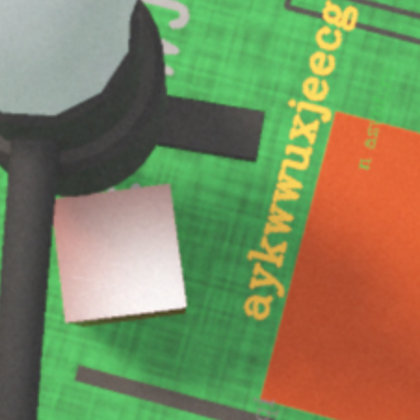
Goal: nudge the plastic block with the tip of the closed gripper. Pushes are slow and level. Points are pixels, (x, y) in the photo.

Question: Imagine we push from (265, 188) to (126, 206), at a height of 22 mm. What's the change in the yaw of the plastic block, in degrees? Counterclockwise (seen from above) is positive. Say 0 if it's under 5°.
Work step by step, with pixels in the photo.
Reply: In the photo, it goes mostly left.
The center of mass is at (123, 260).
The push's line passes above the center of mass.
Pushing left, above the center of mass, turns it counterclockwise.
Answer: 39
